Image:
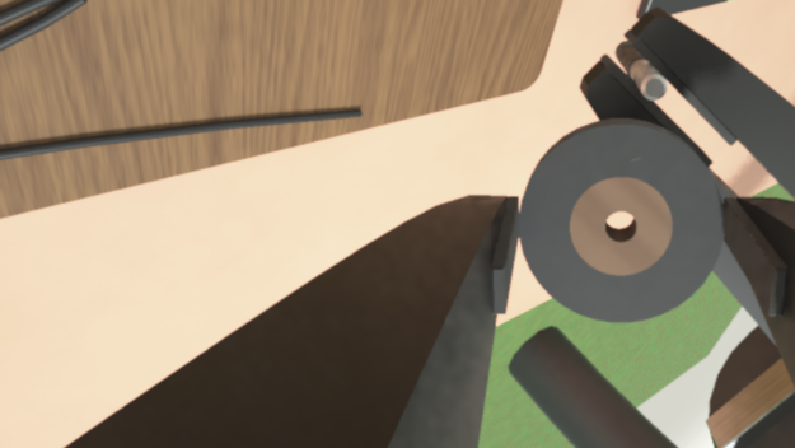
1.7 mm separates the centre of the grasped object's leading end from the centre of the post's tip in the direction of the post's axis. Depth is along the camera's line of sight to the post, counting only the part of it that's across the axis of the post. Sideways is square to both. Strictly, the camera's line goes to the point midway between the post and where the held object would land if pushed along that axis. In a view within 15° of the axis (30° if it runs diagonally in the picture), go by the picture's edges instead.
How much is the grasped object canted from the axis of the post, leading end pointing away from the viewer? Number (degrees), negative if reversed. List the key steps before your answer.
Leading end at (619, 214)
10 mm back along its center line: (621, 227)
If it were straight, that would be at (623, 231)
The difference has a component of 4.0 px toward the viewer
At about 4.92 px/mm, that's 4.0 / 4.92 = 0.8 mm
Its tail end leans asin(0.8 / 10) = 5° that way, so its leading end points away from the viewer
Final answer: 5

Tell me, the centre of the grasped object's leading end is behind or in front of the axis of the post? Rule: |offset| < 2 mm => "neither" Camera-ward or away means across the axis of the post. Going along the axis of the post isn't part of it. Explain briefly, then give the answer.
Leading end at (619, 214), post at (654, 87)
Gap along the axis ≈ 1.7 mm
Pushed straight on, it lands at (618, 211)
Its miss has a component of 100.6 px away from the viewer
Scale that way ≈ 4.8 px/mm
Offset = 100.6 / 4.8 = 21.0 mm
Final answer: behind

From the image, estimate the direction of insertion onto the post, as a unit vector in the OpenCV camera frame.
[0.00, -0.31, 0.95]

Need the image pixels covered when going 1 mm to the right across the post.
5.2

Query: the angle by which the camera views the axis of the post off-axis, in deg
12°

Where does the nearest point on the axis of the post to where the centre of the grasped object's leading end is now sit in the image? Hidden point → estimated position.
(655, 89)
